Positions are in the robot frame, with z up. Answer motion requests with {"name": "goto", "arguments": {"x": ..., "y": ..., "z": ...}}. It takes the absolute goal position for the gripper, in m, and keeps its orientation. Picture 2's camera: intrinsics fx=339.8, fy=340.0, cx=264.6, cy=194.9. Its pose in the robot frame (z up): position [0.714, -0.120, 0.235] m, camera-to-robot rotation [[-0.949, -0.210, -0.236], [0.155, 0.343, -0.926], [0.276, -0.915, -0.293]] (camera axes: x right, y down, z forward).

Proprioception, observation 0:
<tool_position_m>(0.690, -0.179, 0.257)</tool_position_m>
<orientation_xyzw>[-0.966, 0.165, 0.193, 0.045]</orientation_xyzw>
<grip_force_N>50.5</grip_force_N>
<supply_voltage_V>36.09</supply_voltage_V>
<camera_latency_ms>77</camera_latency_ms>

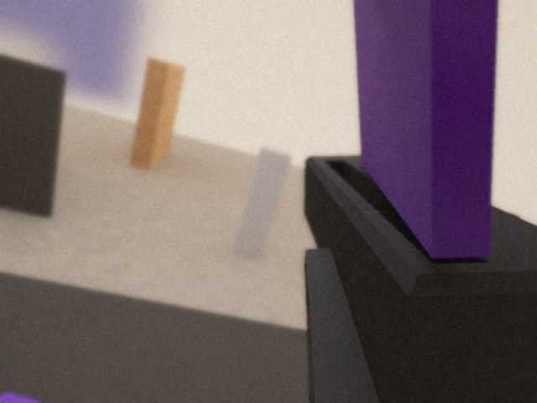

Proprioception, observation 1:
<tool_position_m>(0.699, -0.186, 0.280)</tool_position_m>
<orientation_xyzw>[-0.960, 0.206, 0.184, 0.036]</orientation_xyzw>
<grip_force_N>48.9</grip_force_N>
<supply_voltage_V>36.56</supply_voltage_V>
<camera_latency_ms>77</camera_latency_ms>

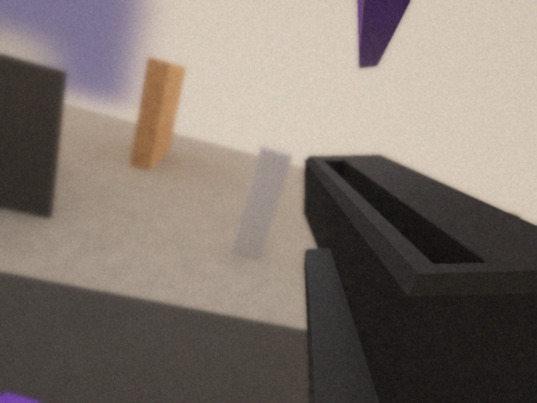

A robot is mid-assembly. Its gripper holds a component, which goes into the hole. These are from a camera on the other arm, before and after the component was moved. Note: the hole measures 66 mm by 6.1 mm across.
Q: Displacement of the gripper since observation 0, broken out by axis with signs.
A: (0.009, -0.007, 0.023)
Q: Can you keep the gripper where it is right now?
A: {"name": "goto", "arguments": {"x": 0.699, "y": -0.186, "z": 0.280}}
